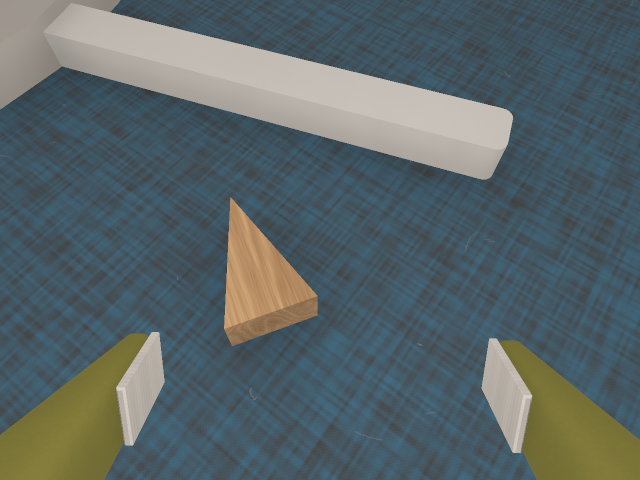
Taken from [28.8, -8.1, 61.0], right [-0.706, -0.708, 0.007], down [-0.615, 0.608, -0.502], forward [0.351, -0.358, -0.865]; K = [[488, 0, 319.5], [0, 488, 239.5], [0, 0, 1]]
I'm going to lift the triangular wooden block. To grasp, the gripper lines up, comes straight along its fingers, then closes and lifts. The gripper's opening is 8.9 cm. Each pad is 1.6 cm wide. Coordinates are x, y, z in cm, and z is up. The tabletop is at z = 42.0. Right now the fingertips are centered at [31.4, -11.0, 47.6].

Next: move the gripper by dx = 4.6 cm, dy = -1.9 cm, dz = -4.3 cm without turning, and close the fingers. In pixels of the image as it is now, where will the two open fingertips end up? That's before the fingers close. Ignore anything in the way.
[163, 274] and [385, 278]

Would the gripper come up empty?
No

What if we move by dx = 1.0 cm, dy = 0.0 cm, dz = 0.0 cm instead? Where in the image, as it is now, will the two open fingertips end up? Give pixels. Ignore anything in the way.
[140, 332] and [454, 338]

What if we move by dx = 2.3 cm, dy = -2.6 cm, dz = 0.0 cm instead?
[187, 248] and [473, 253]

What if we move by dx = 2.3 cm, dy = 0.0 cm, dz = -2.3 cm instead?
[140, 329] and [408, 334]

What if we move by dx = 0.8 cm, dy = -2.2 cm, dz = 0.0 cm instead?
[207, 285] and [505, 291]

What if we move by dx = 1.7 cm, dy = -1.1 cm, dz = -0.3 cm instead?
[159, 294] and [455, 300]

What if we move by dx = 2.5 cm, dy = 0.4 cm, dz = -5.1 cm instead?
[151, 356] and [383, 361]

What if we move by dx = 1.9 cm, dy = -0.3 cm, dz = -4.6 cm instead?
[172, 351] and [410, 355]
